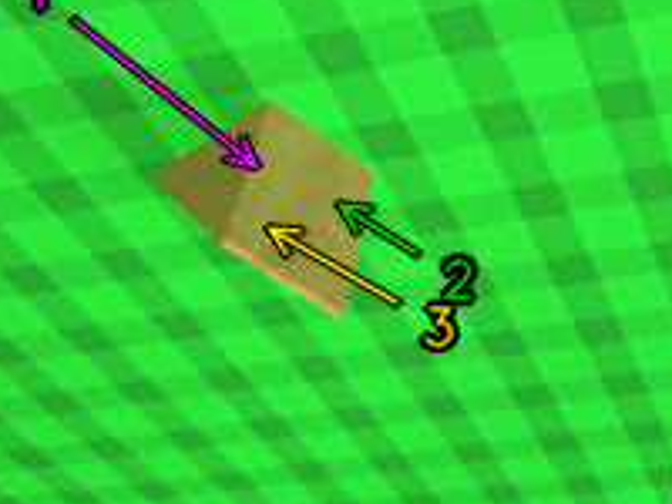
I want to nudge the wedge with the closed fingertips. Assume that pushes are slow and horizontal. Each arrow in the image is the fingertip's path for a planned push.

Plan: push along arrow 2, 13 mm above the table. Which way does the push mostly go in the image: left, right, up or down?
left

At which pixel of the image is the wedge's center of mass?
[269, 208]

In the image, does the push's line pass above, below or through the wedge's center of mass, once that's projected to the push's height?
Above it

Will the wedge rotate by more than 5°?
Yes
